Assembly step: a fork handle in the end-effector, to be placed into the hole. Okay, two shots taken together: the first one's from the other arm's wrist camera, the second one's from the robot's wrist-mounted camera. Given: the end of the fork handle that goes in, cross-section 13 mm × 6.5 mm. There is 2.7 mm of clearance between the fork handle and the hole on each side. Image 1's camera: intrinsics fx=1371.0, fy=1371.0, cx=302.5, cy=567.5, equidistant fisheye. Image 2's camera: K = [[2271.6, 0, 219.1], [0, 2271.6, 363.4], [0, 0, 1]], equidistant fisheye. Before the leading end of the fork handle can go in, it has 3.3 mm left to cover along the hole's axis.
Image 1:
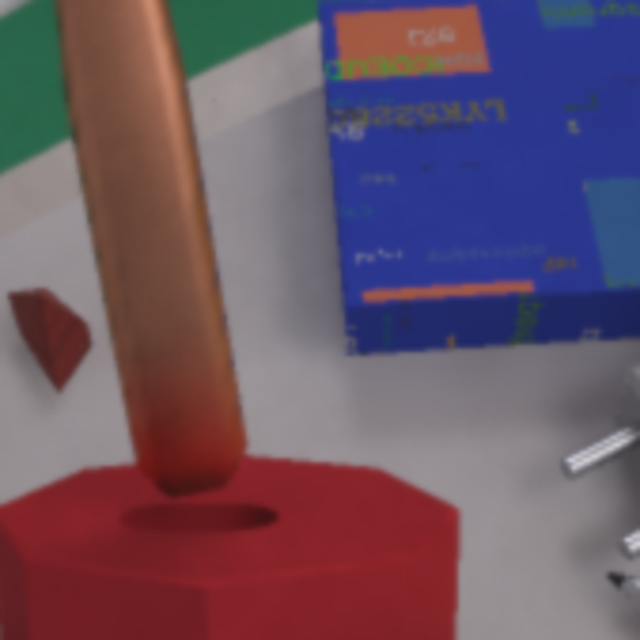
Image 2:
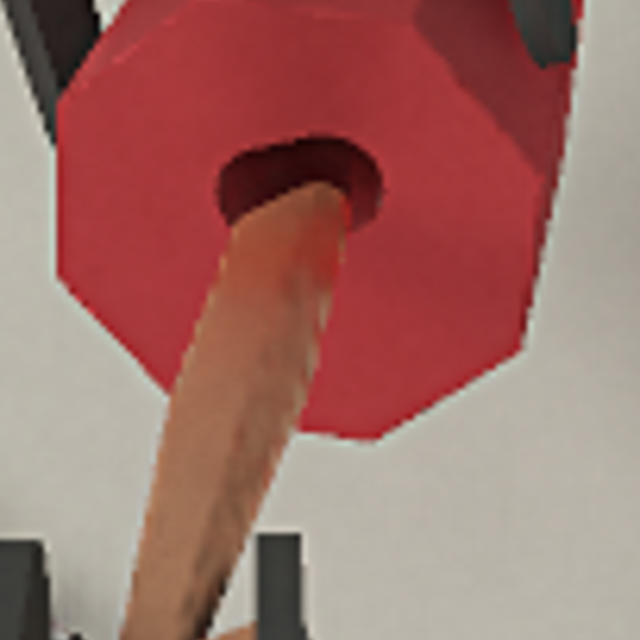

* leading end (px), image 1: [198, 487]
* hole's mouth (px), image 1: [198, 516]
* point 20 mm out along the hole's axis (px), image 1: [195, 343]
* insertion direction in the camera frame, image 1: [0.00, 0.95, 0.31]
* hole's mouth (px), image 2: [299, 191]
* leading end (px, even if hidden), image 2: [295, 213]
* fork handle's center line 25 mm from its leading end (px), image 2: [267, 303]
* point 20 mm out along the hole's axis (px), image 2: [258, 289]
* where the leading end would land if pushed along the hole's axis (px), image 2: [301, 197]
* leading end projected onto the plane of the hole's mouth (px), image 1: [198, 515]
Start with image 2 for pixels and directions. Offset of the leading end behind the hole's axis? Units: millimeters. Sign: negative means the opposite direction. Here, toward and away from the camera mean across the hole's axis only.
0.5
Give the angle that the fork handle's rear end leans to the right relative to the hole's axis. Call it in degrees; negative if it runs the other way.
1.8
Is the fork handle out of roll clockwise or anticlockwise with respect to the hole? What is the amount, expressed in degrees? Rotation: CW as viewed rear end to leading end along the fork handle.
10.2° anticlockwise
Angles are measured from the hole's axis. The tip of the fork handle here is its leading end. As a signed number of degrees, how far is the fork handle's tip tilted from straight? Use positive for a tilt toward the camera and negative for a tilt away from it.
-11.0°
